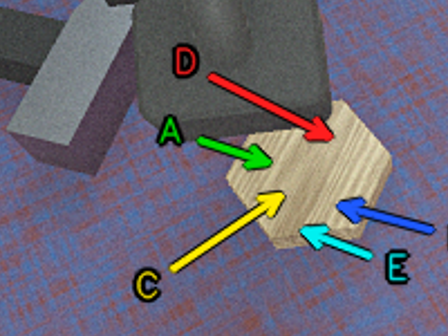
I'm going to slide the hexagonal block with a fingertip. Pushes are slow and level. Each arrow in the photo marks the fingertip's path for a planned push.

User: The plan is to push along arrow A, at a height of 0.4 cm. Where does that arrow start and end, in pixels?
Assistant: From (200, 140) to (267, 162)

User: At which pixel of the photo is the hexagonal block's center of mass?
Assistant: (310, 172)

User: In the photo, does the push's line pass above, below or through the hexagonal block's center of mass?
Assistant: Through it

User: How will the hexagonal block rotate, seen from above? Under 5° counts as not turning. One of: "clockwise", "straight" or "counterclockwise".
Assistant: straight
